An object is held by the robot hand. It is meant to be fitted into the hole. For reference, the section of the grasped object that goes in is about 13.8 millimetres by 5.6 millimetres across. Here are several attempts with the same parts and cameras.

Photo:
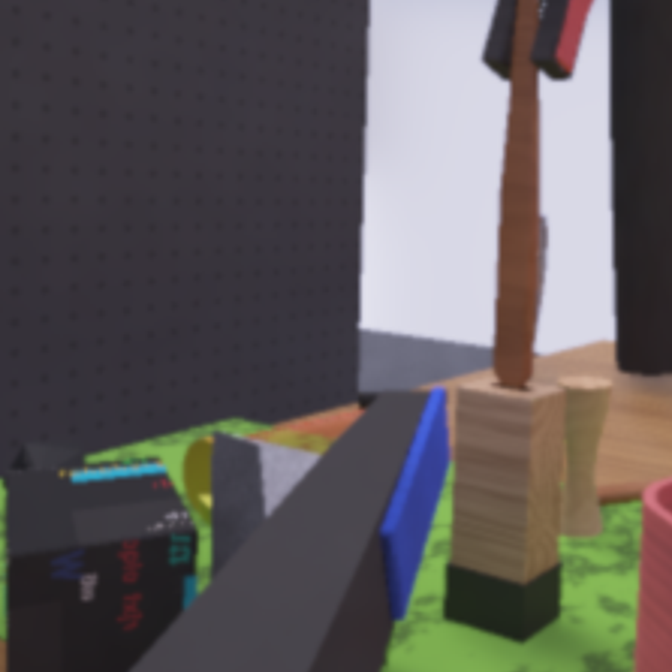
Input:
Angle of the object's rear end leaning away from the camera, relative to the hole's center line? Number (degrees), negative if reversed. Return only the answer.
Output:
0.0
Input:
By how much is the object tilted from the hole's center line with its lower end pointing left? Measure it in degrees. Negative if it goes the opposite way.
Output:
0.0
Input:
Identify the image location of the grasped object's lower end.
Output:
(512, 384)
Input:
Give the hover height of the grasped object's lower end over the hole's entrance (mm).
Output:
0.7

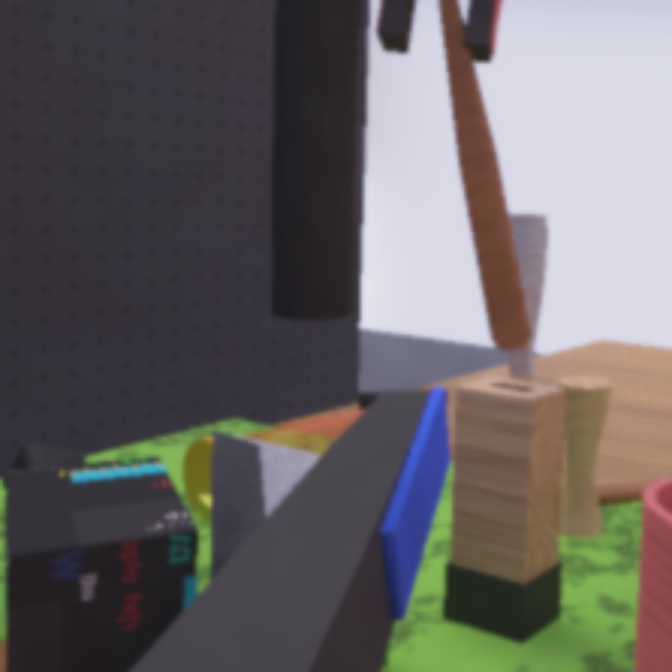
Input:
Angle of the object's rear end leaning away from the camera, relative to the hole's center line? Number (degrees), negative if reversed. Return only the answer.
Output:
9.9
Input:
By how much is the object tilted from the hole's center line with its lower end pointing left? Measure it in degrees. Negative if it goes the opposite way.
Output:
-13.0
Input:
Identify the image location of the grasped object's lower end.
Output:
(513, 349)
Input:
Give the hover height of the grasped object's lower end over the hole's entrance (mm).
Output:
10.9

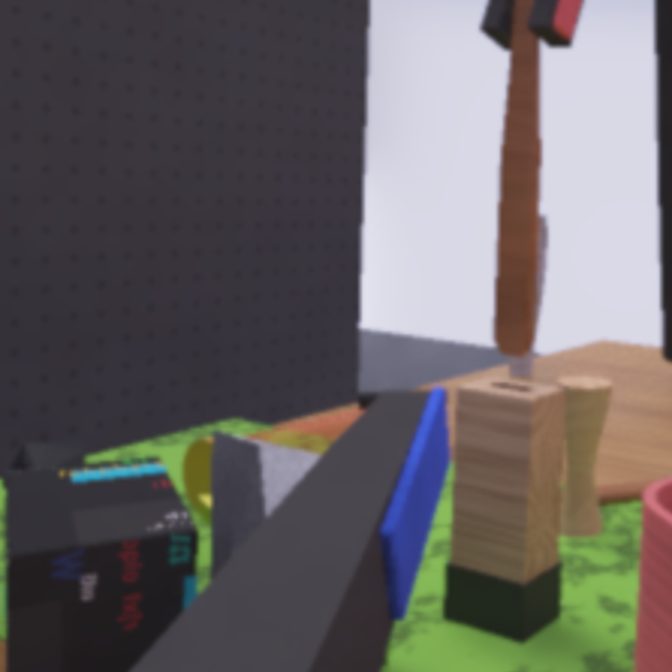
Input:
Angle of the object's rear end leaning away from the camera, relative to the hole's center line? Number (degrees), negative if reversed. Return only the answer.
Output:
-0.1
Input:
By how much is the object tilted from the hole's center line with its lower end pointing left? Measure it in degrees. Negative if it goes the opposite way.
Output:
0.0
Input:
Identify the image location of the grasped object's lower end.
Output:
(512, 354)
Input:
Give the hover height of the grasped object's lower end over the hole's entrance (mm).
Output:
9.8

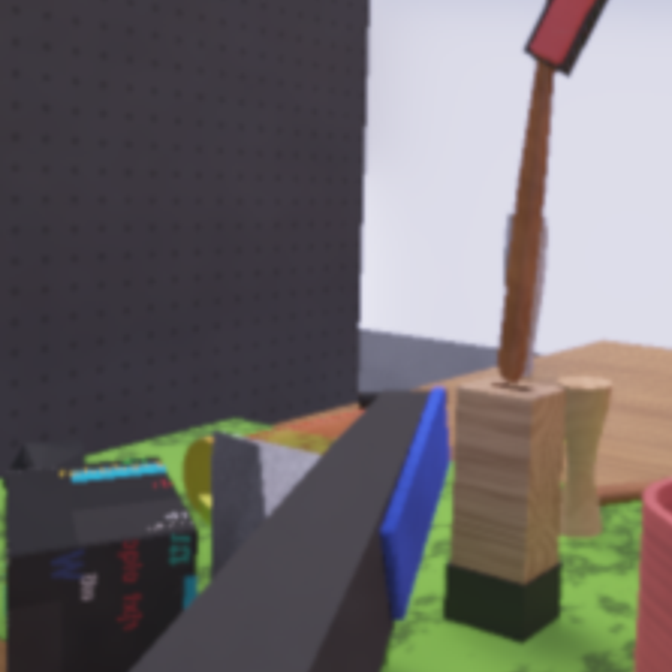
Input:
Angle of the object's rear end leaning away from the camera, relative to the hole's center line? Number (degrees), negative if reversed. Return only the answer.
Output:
-2.7
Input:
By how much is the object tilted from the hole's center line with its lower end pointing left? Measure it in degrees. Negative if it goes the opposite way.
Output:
4.0
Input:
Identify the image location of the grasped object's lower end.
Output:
(509, 379)
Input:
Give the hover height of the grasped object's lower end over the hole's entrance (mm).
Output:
2.4
